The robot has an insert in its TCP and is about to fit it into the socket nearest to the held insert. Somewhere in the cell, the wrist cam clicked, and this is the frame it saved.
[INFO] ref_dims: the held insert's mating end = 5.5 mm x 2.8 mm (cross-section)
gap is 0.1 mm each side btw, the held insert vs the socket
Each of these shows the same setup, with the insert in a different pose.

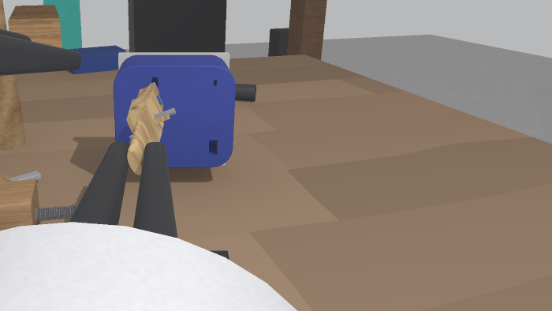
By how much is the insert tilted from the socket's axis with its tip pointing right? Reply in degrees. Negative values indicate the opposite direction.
2.2
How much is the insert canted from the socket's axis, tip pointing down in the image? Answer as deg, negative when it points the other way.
0.1
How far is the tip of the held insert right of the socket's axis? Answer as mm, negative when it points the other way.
0.2
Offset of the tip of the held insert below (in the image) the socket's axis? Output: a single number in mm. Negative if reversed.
-1.3
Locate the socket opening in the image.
x=154, y=83

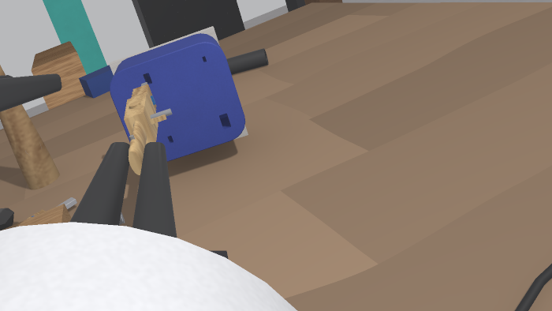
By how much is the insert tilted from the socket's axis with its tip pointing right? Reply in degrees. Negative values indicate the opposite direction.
-0.3
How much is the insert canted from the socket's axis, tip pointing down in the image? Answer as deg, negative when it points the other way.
-0.1
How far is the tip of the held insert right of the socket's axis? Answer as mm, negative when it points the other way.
0.0
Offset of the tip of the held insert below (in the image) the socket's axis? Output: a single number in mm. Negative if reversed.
0.0
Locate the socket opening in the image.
x=147, y=78

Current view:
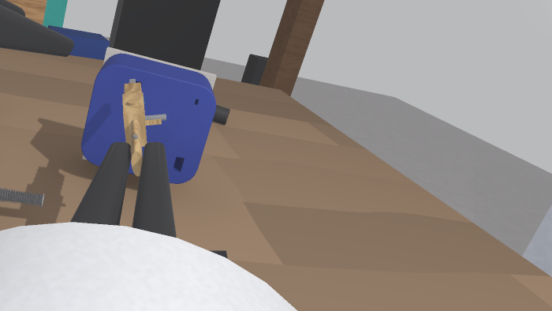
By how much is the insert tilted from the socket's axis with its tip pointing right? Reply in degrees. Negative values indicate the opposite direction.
-5.3
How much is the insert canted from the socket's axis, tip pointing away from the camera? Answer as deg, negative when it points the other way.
-0.1
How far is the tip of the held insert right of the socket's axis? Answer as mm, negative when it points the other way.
-2.4
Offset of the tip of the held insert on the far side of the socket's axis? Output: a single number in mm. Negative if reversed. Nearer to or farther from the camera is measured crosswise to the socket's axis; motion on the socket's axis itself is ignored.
-3.3
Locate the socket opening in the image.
x=137, y=87
